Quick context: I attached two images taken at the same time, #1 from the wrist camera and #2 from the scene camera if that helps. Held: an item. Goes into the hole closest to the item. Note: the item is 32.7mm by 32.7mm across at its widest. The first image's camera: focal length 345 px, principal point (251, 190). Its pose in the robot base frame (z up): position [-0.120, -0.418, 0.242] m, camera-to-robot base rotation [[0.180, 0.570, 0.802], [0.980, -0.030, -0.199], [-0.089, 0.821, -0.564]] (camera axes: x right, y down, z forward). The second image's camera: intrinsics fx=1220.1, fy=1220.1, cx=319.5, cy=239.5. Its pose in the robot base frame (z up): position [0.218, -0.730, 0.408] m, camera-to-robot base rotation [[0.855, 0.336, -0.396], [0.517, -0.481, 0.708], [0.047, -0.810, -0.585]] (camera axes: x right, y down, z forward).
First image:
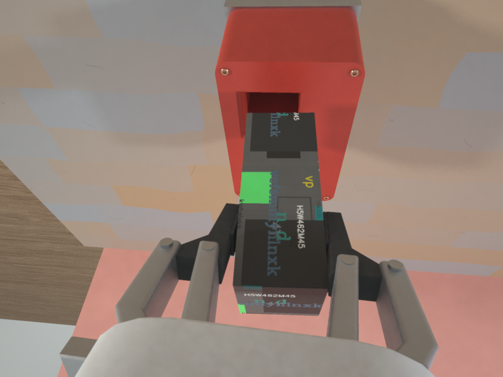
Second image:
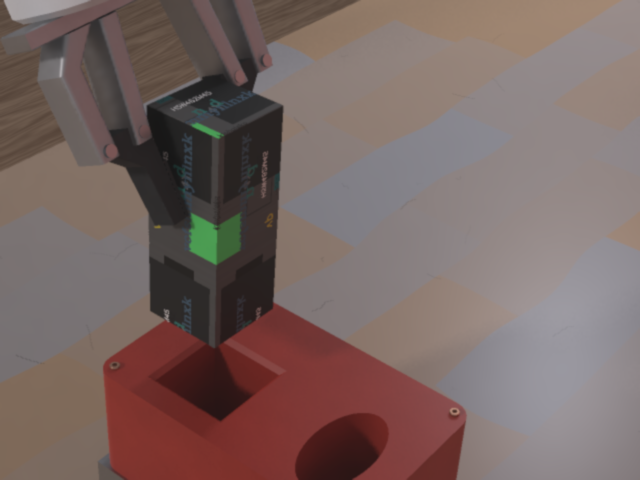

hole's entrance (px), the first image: (270, 117)
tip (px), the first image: (279, 136)
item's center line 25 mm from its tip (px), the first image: (279, 173)
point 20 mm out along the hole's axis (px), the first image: (268, 143)
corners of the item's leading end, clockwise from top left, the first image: (246, 112), (314, 112), (308, 156), (250, 156)
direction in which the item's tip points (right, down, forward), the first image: [0.05, -0.81, 0.58]
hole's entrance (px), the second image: (217, 373)
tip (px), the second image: (212, 310)
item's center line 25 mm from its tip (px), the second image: (212, 255)
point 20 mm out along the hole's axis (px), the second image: (217, 333)
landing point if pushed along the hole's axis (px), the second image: (212, 355)
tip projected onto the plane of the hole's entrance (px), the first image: (281, 106)
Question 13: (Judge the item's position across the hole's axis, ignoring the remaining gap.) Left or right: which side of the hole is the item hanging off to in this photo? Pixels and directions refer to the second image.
left
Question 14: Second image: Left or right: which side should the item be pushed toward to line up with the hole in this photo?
right
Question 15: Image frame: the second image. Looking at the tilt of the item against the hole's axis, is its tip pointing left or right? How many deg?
left, 1.0°
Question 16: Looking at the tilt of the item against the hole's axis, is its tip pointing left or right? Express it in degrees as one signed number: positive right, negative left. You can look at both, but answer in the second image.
-1.0
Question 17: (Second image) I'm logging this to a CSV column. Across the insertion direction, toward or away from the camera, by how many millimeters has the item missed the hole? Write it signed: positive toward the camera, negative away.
-10.5
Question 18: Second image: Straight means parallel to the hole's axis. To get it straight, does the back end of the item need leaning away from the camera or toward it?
Toward the camera
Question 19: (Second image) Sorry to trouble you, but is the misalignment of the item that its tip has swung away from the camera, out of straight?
No
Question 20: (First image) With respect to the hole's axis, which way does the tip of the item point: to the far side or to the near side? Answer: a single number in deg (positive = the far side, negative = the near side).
+0.9
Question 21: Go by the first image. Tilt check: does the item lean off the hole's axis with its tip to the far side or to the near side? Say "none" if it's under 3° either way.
none
